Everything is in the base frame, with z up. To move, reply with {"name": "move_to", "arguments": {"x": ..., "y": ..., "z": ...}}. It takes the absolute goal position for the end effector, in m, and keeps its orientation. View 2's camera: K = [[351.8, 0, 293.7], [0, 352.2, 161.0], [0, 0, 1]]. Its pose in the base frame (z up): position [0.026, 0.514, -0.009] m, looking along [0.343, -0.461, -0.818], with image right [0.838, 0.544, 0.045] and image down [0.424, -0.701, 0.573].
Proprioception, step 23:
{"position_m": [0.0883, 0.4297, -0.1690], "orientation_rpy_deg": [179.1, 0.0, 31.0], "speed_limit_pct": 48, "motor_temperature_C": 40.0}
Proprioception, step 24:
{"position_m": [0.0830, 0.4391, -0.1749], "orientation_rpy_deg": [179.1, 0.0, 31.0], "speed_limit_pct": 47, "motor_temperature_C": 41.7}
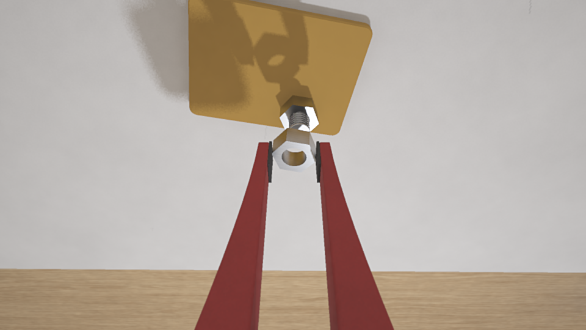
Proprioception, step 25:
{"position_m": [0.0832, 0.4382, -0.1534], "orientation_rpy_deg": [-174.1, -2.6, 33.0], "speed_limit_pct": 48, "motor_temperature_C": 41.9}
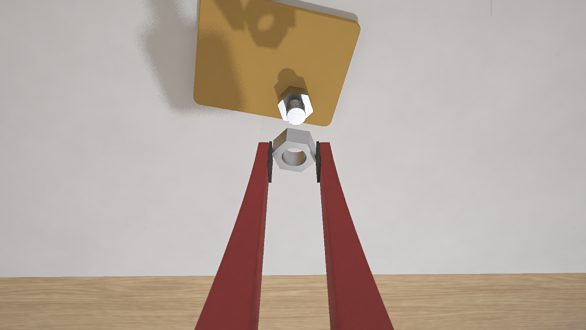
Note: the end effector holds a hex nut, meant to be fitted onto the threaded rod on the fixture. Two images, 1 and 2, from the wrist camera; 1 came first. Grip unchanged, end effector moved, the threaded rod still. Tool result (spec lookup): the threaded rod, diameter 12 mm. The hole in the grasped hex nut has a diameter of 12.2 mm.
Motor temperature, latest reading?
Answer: 41.9 C

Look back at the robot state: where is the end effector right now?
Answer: [0.0832, 0.4382, -0.1534]
